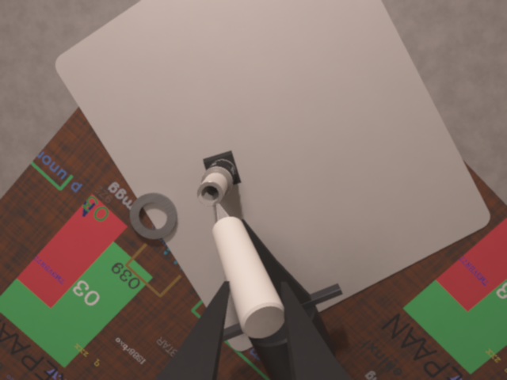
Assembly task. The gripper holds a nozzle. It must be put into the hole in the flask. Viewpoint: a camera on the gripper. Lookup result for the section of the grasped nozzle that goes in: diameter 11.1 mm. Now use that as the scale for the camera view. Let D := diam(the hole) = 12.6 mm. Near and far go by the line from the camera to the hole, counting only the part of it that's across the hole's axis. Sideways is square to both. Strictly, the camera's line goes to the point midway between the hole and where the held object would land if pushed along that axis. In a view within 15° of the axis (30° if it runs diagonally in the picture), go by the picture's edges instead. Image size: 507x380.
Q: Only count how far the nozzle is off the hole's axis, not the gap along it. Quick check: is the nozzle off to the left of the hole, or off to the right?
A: It's off to the right.
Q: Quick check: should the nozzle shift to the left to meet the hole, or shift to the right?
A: It should shift to the left.
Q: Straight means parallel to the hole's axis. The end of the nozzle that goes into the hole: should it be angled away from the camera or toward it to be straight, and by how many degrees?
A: Away from the camera, 3°
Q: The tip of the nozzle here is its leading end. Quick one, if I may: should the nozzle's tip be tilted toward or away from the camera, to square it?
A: Away
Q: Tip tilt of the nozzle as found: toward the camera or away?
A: As found, the tip is tilted 3° toward the camera.
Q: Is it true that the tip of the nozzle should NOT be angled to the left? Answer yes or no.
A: yes
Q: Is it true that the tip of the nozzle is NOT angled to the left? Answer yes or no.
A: no
